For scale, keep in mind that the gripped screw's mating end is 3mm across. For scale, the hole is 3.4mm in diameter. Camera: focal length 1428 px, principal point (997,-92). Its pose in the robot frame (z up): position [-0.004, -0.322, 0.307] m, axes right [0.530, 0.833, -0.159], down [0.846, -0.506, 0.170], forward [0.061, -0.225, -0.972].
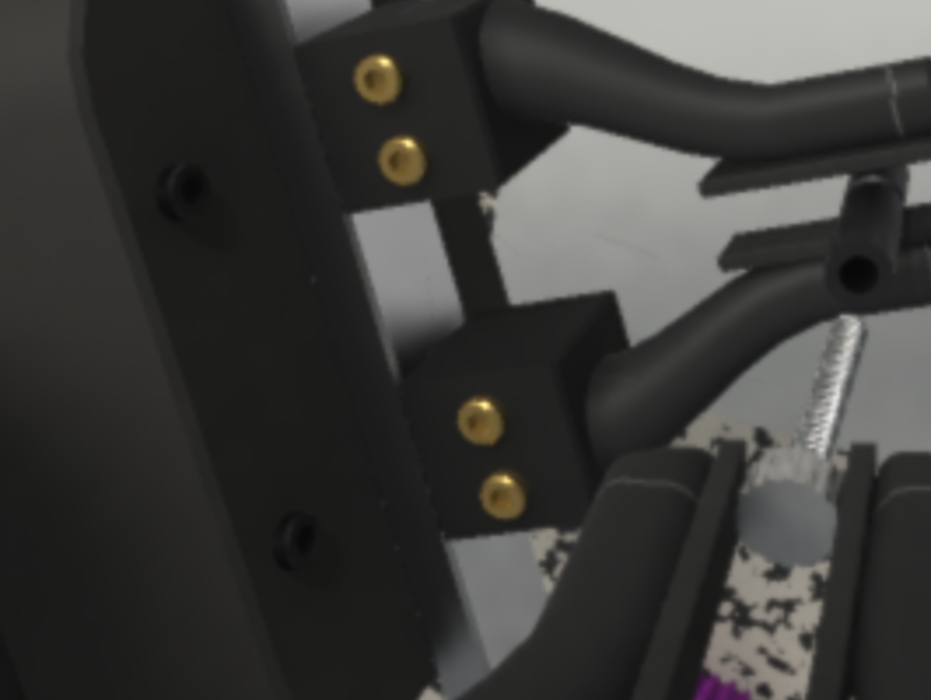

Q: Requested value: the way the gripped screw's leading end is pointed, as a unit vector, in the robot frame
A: [-0.16, 0.03, -0.99]
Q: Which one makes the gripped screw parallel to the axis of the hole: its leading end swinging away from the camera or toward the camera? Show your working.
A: Leading end at (850,330)
20 mm back along its center line: (790,515)
If it were straight, that would be at (819,477)
The difference has a component of 46.2 px away from the camera
At about 14.03 px/mm, that's 46.2 / 14.03 = 3.3 mm
Its back end leans asin(3.3 / 20) = 9° that way, so its leading end points toward the camera
So: away
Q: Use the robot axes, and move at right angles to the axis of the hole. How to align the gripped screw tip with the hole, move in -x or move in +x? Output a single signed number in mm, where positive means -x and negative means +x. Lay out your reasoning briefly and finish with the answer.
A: Move right ≈ -0.2 mm, along [0.70, 0.70, -0.16]
Move away from the camera ≈ -1.0 mm, along [0.71, -0.70, 0.02]
x: -0.2 × 0.7 + -1.0 × 0.71 = -0.8 mm
So: +0.8
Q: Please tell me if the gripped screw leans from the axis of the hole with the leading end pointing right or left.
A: right
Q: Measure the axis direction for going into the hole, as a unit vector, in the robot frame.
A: [-0.10, -0.13, -0.99]
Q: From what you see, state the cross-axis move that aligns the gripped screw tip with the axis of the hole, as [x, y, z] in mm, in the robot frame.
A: [-0.9, 0.6, 0.0]
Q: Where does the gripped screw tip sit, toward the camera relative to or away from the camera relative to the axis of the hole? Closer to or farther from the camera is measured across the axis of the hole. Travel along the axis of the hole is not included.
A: away
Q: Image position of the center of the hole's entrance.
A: (858,274)
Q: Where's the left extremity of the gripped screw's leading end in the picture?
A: (831,325)
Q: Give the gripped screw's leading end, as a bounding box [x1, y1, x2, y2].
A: [831, 313, 869, 346]
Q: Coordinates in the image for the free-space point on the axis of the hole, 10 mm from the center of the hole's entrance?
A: (846,331)
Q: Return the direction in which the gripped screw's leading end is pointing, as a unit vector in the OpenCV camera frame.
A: [0.10, -0.32, 0.94]
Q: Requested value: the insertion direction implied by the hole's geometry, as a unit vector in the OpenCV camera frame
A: [0.00, -0.18, 0.98]
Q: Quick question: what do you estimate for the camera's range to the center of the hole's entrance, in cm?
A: 12.3 cm
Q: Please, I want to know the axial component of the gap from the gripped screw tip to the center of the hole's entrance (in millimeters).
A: 7.6 mm
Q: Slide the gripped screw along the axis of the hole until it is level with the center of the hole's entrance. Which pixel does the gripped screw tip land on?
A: (859,286)
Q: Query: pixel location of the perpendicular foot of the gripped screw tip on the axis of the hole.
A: (849,317)
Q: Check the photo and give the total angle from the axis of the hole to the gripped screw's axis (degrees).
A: 10 degrees
